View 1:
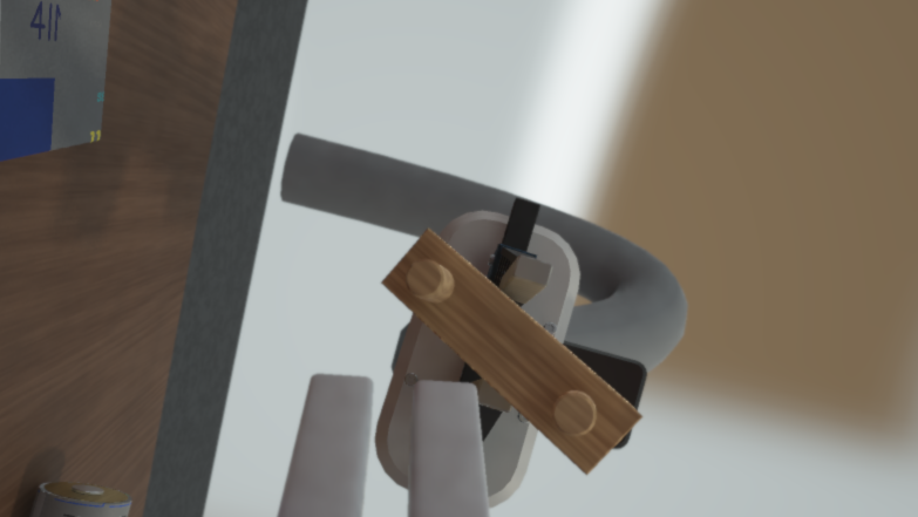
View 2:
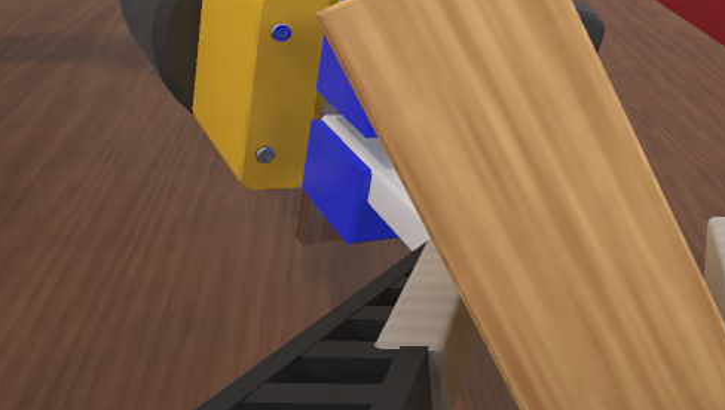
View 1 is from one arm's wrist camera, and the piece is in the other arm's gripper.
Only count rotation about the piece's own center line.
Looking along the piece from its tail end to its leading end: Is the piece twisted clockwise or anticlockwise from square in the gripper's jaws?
Anticlockwise
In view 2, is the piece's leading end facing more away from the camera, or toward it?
Away
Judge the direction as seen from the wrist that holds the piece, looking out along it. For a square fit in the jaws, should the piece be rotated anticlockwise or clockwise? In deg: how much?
Clockwise, 26 degrees
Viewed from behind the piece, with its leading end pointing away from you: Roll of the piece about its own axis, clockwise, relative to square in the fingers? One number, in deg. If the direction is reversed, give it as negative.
-26
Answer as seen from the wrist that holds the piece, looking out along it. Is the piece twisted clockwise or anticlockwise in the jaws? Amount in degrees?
Anticlockwise, 26 degrees
